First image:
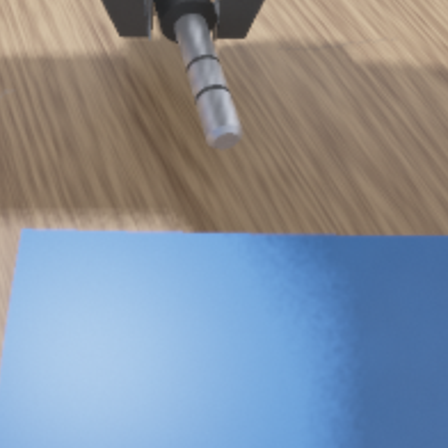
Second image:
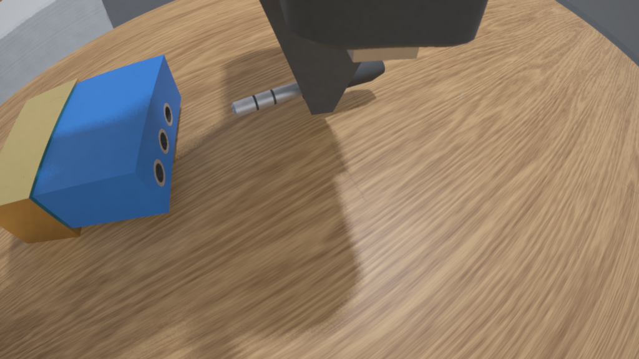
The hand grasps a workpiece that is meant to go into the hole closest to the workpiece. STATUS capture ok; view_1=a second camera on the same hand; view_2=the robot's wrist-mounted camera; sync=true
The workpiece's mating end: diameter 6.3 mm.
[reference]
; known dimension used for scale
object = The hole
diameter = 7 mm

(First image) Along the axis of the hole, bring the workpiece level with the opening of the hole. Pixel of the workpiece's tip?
(229, 295)
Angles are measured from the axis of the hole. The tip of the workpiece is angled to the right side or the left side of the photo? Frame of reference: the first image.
It is angled to the right side.
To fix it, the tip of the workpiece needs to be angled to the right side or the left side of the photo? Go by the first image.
It needs to be angled to the left side.
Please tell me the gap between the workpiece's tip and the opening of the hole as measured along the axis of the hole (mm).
27.8 mm
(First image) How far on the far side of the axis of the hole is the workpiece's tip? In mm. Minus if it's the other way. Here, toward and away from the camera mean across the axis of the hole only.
2.2
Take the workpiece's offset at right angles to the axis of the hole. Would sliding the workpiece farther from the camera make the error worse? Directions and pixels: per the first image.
Yes
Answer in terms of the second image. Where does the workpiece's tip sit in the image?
(233, 110)
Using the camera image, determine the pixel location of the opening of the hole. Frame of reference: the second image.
(168, 114)
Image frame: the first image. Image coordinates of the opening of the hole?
(204, 288)
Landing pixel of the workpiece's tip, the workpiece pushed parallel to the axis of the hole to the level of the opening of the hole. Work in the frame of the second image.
(168, 123)
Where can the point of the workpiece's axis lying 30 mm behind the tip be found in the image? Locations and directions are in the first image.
(189, 22)
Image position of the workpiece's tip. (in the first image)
(226, 141)
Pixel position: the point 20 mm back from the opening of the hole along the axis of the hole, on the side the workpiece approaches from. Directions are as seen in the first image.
(204, 172)
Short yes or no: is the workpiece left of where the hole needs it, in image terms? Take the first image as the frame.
No
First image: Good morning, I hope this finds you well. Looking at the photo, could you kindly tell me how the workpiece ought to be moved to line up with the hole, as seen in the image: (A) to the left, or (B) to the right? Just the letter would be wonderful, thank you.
A
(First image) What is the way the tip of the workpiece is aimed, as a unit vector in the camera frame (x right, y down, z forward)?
[0.20, 0.84, -0.51]
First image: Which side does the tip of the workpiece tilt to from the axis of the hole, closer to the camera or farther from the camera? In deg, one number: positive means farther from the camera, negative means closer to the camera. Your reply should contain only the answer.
1.7
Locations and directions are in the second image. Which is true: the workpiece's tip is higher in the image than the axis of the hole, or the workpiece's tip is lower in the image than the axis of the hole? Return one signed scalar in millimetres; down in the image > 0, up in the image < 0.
3.9
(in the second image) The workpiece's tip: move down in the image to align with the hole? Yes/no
No
